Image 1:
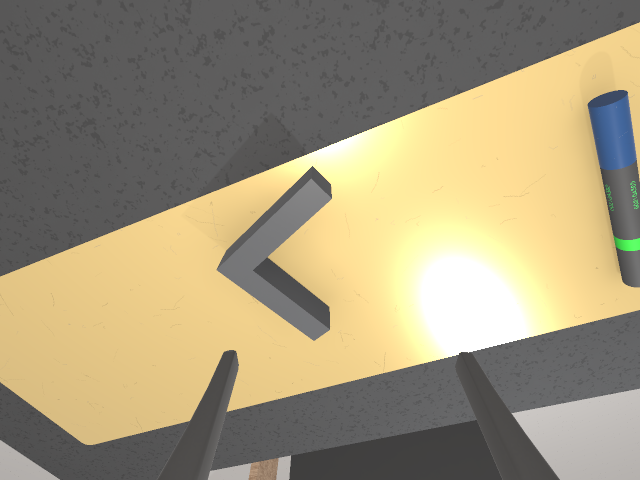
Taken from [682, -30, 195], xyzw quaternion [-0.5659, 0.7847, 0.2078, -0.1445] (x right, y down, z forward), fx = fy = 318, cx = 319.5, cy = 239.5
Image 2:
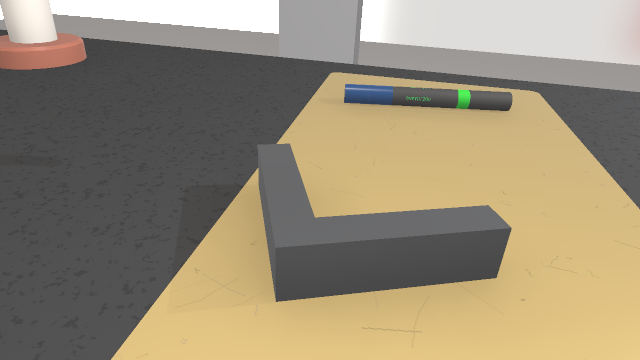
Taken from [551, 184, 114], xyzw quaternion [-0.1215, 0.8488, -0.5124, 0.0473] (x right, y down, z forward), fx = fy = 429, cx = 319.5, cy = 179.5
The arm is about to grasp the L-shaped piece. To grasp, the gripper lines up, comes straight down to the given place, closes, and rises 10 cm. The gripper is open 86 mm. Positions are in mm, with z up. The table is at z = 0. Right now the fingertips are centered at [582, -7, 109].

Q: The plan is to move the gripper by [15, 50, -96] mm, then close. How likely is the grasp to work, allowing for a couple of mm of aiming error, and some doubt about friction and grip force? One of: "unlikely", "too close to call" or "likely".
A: likely

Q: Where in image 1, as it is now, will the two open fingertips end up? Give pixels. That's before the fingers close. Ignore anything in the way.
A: [193, 241] and [324, 242]

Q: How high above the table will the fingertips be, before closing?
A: 14 mm
